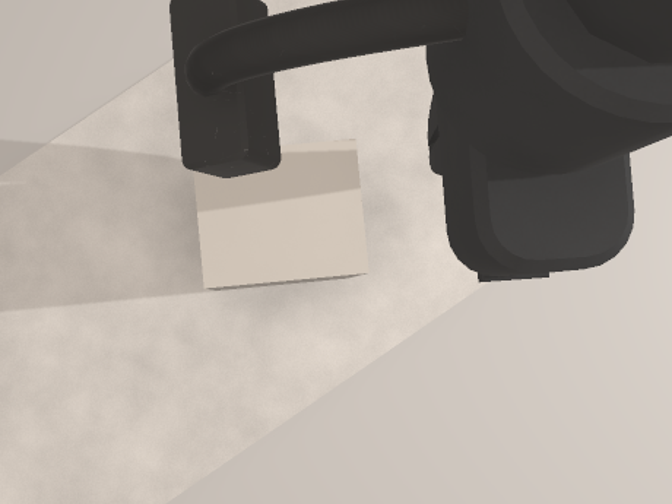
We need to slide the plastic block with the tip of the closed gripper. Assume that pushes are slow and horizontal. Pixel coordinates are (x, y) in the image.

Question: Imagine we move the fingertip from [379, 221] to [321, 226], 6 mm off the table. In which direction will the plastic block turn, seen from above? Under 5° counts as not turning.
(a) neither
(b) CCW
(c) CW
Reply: a
